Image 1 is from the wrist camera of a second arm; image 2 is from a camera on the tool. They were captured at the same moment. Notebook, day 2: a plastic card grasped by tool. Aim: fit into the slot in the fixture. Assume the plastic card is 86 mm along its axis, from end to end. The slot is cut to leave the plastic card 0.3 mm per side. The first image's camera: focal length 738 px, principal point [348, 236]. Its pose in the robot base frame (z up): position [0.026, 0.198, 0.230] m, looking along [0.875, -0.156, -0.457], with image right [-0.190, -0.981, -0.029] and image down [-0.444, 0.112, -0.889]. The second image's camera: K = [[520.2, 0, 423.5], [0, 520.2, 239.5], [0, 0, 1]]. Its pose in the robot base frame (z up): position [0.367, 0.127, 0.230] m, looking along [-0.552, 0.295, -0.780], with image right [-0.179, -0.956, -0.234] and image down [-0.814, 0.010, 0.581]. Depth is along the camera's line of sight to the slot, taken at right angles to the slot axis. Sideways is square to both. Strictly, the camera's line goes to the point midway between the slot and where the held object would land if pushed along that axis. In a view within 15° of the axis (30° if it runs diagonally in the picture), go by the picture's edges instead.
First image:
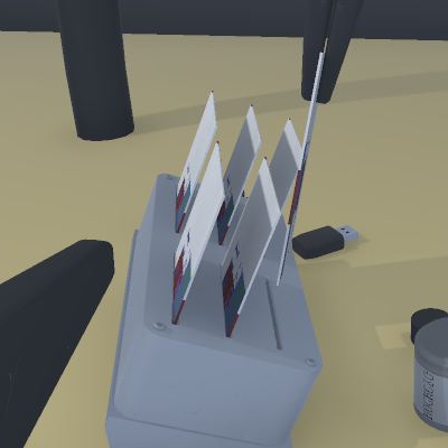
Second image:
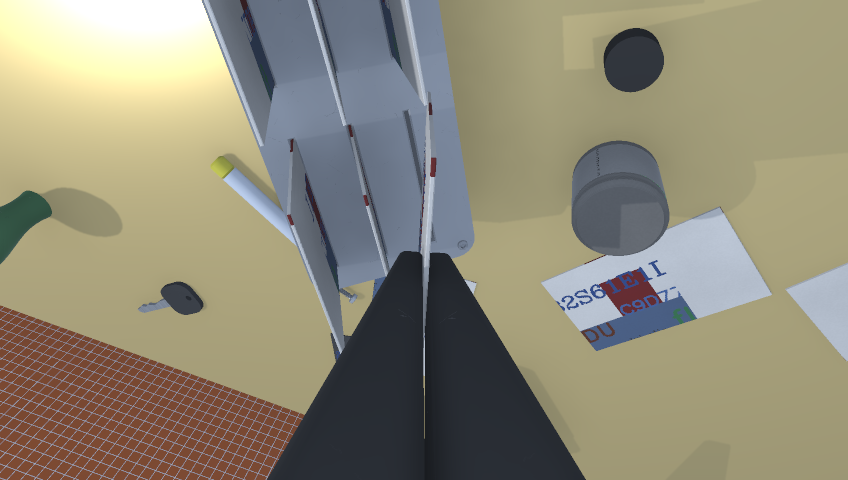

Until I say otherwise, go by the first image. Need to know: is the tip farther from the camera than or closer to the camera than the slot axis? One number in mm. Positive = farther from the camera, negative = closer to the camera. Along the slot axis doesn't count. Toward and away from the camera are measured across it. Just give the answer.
9.6
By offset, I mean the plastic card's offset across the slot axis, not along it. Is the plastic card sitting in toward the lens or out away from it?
out
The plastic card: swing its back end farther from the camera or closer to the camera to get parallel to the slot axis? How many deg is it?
8° closer
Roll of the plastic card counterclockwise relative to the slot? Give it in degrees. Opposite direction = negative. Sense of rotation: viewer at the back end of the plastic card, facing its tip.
-15
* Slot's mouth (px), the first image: [272, 309]
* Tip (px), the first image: [283, 266]
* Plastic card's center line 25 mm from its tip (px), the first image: [294, 207]
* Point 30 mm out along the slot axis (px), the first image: [300, 246]
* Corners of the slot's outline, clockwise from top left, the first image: [264, 276], [268, 277], [281, 348], [278, 347]
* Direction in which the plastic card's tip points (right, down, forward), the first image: [-0.20, 0.95, 0.22]
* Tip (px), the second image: [424, 174]
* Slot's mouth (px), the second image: [420, 181]
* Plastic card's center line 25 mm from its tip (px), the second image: [424, 198]
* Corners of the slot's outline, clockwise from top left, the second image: [404, 114], [408, 113], [434, 239], [431, 240]
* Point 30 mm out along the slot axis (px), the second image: [438, 221]
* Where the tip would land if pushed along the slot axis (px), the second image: [416, 157]
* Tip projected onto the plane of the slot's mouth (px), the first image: [270, 297]
